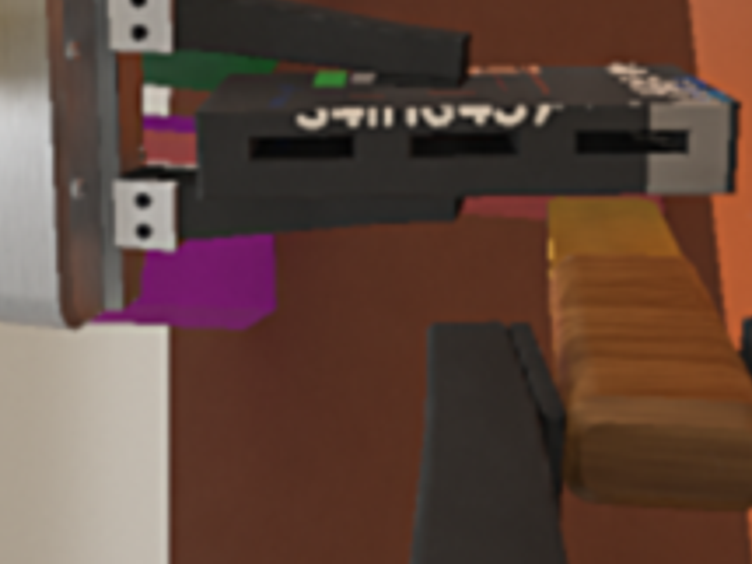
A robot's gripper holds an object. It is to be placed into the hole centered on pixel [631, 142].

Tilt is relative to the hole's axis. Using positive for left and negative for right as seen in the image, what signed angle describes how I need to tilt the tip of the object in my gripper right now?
7°
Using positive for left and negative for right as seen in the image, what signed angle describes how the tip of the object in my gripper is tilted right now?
-7°
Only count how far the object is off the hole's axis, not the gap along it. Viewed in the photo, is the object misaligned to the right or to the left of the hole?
Left
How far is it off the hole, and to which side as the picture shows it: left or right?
8.8 mm to the left
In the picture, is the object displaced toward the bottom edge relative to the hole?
Yes
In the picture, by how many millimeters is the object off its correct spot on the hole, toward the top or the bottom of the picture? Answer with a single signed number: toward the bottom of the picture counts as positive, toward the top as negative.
+8.8 mm
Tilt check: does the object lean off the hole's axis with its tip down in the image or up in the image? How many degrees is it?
Down, 2°
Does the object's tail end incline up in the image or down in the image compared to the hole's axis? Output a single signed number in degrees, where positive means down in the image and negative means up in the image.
-2
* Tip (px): (599, 200)
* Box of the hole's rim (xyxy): [575, 130, 687, 155]
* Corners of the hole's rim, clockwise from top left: (575, 131), (687, 130), (686, 153), (575, 155)
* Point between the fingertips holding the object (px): (630, 382)
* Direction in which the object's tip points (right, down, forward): [0.19, -0.20, 0.96]
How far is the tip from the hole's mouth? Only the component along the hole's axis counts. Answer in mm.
Hard to tell at this size: roughly 0 to 22 mm. A closer look would help.
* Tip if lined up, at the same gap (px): (646, 157)
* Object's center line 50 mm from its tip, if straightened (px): (649, 270)
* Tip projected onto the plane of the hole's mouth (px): (586, 183)
